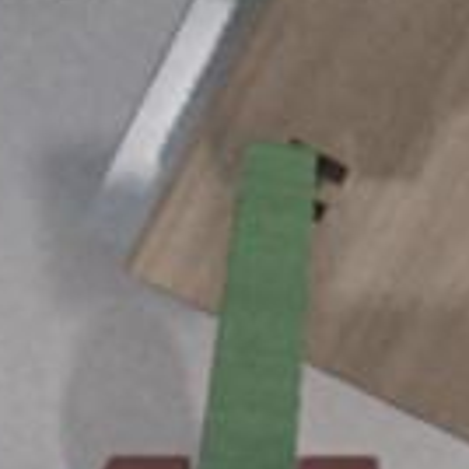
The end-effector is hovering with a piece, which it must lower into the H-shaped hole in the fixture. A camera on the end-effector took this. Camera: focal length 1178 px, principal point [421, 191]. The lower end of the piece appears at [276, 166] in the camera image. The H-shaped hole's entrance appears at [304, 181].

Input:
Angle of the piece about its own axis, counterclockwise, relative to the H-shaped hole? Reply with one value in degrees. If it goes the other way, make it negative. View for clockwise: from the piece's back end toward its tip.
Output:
14
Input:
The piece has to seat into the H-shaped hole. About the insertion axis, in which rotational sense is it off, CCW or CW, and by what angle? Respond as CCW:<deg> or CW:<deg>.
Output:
CCW:14
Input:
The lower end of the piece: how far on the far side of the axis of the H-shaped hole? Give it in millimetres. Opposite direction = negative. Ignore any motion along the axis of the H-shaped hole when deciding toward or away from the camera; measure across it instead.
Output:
-2
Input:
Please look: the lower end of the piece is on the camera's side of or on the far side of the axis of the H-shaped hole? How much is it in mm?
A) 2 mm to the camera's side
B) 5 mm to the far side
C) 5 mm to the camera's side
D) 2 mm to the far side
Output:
A
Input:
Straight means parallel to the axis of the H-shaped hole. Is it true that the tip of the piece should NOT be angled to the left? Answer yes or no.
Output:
yes
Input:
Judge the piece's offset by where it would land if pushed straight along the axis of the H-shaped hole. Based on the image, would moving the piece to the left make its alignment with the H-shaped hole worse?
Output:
Yes
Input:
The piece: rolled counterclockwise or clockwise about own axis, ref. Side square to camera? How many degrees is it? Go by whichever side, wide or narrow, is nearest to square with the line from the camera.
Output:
Clockwise, 7 degrees
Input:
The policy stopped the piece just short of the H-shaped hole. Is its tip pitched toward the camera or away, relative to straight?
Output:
Its tip is pitched toward the camera.
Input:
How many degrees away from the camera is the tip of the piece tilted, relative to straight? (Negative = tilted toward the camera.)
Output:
-17°
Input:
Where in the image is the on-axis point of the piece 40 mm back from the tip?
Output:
[253, 382]
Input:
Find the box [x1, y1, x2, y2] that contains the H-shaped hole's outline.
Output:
[262, 139, 346, 223]
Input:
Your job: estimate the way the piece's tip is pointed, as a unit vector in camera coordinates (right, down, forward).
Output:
[-0.03, -0.61, 0.79]
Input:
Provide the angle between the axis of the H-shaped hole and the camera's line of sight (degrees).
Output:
20 degrees
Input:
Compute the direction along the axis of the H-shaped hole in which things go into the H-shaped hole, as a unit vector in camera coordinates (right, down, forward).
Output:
[0.00, -0.34, 0.94]
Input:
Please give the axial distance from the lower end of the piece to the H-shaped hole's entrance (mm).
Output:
4 mm
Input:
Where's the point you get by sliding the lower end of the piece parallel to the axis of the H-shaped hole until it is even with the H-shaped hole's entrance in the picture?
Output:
[280, 157]
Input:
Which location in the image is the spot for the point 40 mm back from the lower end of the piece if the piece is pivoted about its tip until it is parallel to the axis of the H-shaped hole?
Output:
[233, 288]
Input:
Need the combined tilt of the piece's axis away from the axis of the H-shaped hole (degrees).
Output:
18 degrees
